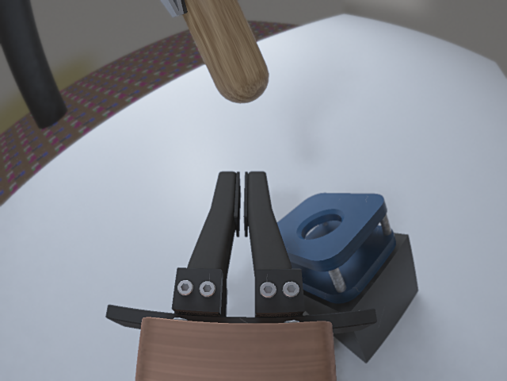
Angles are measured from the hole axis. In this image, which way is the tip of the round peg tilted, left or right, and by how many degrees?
Left, 4.3 degrees

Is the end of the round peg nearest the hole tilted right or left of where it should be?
left

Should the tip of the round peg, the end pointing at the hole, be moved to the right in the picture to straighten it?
Yes

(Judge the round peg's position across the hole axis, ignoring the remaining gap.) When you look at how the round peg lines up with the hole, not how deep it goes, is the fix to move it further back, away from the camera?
Yes

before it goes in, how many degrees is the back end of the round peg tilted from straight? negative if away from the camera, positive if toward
+8.3°

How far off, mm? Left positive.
3.6 mm

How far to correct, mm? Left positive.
-3.6 mm
